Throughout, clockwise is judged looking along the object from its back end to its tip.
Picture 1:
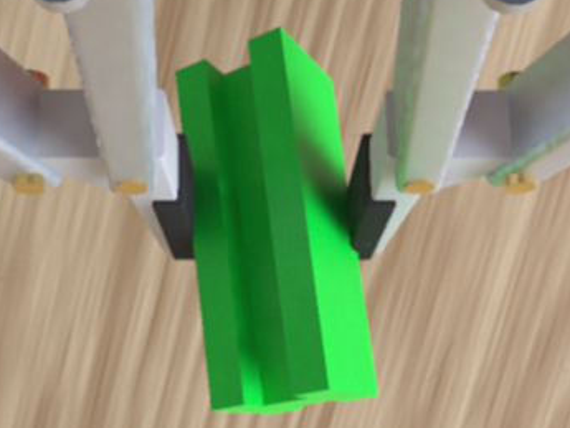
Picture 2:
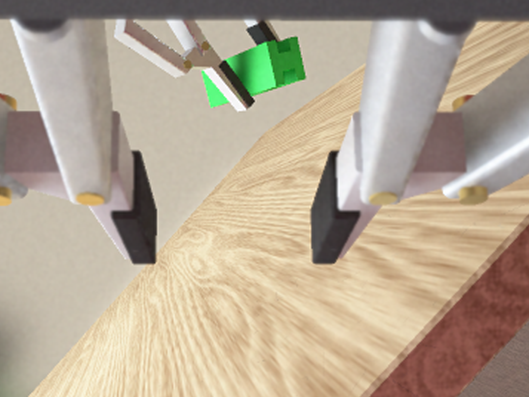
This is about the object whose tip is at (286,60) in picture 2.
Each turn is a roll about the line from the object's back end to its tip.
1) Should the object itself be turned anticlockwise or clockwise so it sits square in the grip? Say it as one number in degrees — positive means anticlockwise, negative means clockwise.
-28.9

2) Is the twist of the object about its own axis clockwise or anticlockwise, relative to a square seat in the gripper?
anticlockwise
